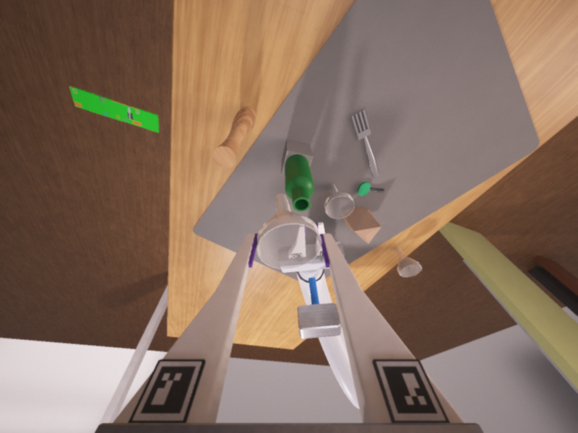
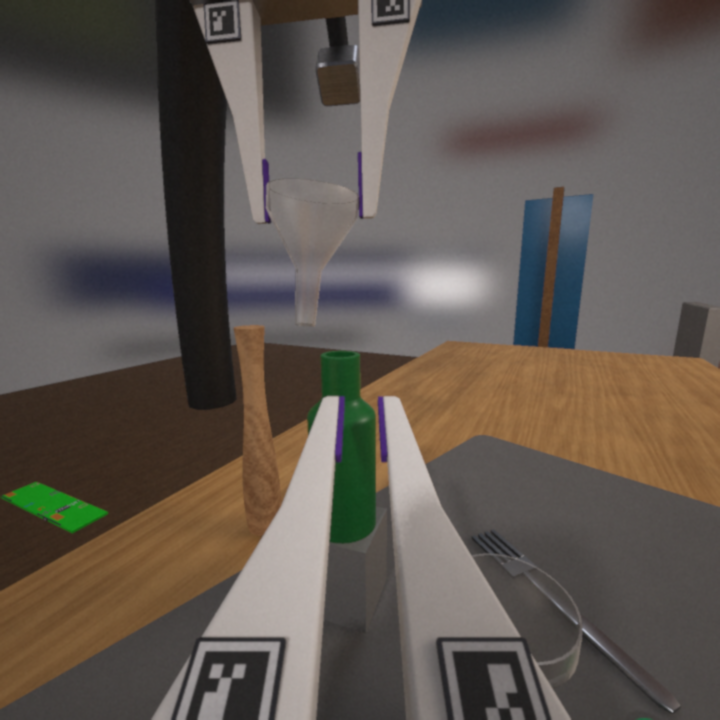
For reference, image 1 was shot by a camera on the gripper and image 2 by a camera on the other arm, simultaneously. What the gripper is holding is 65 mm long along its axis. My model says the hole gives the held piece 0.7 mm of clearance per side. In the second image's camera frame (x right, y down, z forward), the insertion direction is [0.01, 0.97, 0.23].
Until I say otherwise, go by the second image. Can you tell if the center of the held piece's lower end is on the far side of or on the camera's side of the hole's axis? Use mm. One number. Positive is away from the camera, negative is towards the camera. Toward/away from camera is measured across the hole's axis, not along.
20.6
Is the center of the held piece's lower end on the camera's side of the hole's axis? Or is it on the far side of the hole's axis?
far side
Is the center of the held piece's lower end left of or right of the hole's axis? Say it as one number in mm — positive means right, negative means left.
-16.9
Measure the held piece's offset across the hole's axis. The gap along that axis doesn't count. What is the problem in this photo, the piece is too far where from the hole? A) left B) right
A
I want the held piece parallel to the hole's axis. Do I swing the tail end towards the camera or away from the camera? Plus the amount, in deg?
1 deg towards
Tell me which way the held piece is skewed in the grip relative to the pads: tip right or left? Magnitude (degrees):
7 deg left
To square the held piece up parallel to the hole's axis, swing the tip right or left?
right
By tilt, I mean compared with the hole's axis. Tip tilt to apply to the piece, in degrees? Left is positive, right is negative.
-6°
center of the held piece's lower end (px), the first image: (281, 198)
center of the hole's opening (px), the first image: (301, 204)
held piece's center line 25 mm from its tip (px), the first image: (283, 214)
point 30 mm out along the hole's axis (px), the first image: (304, 224)
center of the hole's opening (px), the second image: (340, 354)
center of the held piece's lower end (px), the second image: (304, 325)
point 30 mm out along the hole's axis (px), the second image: (338, 290)
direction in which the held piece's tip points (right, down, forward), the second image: [-0.10, 0.98, 0.19]
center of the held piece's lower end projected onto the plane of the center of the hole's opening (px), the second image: (305, 347)
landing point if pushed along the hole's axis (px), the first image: (281, 191)
